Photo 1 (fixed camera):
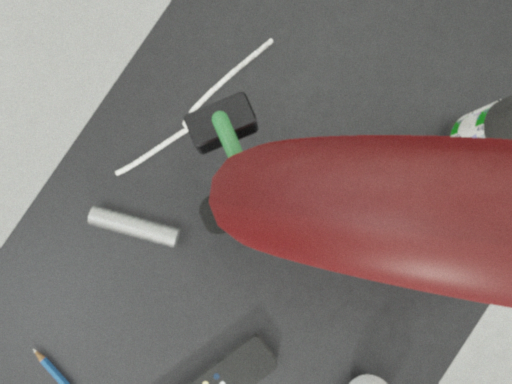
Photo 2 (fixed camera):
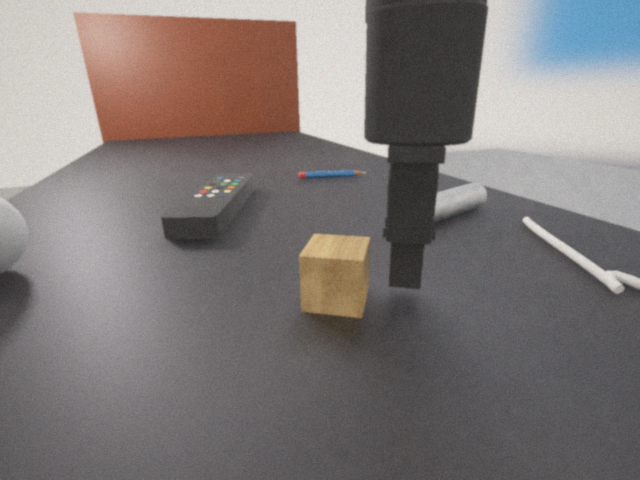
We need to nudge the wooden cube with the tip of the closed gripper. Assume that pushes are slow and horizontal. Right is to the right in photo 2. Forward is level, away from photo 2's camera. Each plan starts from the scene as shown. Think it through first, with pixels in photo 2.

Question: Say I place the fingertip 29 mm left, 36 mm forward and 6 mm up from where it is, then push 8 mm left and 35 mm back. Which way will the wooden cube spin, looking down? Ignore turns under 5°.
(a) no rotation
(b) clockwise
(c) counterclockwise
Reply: Center of mass: (336, 273)
Path: (348, 245) to (338, 270)
The line of the push goes through the center of mass.
That leaves almost no lever to turn it.
Answer: a

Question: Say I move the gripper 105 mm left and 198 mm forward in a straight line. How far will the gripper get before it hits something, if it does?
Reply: Path of the gripper's tip: (404, 279) to (264, 194)
Height above the table: 9 mm to 9 mm
After 19 mm, a finger hits the wooden cube at (369, 237).
Answer: About 19 mm

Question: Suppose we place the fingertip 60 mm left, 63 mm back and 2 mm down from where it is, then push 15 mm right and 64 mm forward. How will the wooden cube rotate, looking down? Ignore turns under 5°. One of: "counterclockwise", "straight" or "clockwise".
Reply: Center of mass: (336, 273)
Path: (288, 360) to (323, 283)
Looking along the push, its line passes 8 mm left of the center of mass.
Pushing on the left turns it clockwise.
Answer: clockwise
